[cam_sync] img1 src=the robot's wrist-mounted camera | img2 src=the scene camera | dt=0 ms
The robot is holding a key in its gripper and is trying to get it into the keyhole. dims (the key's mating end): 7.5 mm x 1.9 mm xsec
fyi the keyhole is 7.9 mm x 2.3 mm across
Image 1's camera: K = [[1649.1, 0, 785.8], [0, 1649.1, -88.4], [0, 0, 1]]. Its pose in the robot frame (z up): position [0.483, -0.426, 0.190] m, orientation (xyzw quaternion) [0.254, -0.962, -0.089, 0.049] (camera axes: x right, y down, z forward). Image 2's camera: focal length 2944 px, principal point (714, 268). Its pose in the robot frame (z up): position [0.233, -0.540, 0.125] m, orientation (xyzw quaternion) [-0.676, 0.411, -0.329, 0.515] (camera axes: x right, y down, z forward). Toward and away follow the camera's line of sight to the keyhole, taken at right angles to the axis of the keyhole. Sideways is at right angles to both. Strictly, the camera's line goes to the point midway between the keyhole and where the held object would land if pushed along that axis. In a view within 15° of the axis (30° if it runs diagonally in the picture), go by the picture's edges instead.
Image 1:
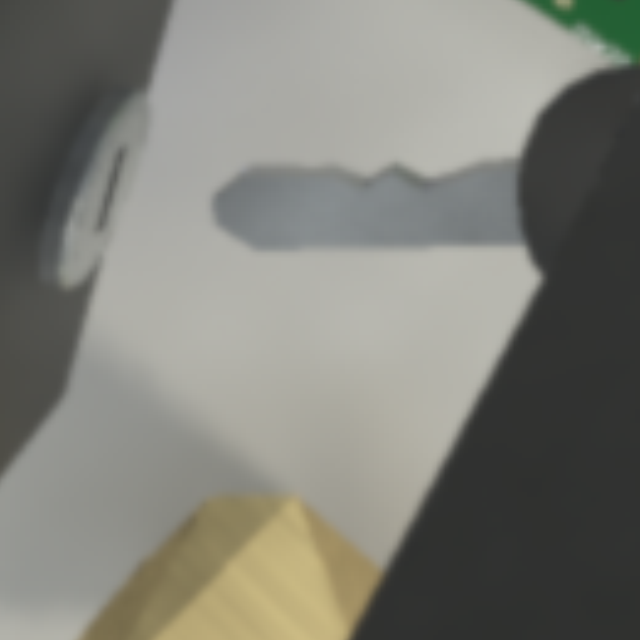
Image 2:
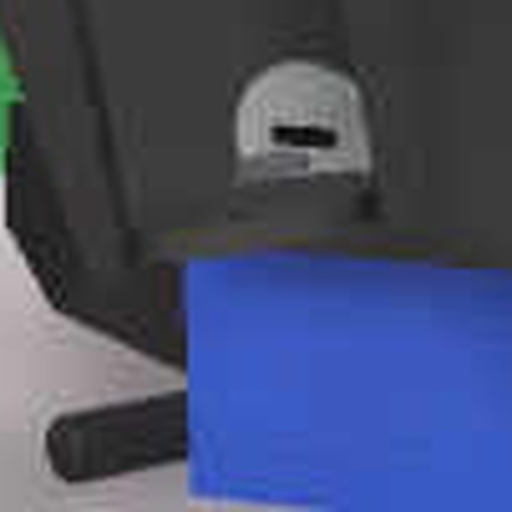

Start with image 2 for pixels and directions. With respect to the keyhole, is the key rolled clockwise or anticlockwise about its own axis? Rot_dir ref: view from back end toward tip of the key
anticlockwise
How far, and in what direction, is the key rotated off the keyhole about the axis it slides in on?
11 degrees counterclockwise
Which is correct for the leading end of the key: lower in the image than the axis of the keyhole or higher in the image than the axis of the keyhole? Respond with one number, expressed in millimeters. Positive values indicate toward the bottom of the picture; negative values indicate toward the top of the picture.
1.0
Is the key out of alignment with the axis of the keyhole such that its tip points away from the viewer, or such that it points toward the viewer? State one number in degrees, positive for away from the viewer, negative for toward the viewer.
20
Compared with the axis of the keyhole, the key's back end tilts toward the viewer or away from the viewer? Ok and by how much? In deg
20° toward
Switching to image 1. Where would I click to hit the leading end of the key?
(217, 207)
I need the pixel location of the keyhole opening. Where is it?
(110, 189)
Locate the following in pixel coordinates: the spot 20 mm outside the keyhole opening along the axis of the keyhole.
(342, 256)
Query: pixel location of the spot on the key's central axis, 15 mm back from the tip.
(392, 203)
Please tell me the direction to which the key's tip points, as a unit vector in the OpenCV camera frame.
[-1.00, 0.03, 0.03]
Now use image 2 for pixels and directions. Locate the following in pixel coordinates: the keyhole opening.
(303, 136)
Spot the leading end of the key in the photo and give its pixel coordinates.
(279, 158)
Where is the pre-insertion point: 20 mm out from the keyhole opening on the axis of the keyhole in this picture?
(229, 174)
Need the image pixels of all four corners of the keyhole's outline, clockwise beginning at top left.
(270, 123), (336, 129), (336, 149), (271, 144)
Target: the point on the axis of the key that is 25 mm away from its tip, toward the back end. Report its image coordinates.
(266, 194)
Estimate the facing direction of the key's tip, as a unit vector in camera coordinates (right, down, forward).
[-0.09, -0.18, 0.98]
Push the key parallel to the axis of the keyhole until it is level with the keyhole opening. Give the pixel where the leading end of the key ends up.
(311, 142)
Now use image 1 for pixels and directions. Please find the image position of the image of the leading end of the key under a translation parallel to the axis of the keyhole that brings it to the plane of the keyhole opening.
(115, 178)
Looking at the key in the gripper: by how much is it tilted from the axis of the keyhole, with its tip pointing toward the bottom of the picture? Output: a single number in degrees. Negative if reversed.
16
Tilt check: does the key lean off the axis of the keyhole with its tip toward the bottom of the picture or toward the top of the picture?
down
